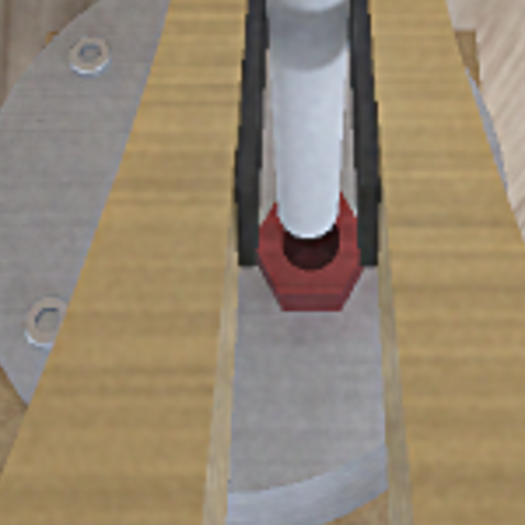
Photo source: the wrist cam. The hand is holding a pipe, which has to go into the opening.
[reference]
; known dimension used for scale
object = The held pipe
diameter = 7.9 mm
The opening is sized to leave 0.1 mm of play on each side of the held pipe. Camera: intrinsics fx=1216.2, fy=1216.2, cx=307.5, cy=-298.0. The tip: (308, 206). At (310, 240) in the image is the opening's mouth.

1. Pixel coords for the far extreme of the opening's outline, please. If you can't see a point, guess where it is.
(308, 210)
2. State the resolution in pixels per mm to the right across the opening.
7.3
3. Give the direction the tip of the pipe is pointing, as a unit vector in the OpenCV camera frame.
[0.00, 0.65, 0.76]
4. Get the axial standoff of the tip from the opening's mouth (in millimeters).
11.3
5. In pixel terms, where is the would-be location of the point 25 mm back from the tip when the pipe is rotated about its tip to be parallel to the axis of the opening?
(301, 116)
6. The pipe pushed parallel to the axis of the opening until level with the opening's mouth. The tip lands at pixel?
(310, 241)
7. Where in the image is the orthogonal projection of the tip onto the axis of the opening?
(308, 205)
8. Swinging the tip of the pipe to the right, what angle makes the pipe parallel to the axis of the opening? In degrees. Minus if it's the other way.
1
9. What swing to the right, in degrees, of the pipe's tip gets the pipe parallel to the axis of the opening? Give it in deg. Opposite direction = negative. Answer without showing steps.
1
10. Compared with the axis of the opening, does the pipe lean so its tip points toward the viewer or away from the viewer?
away
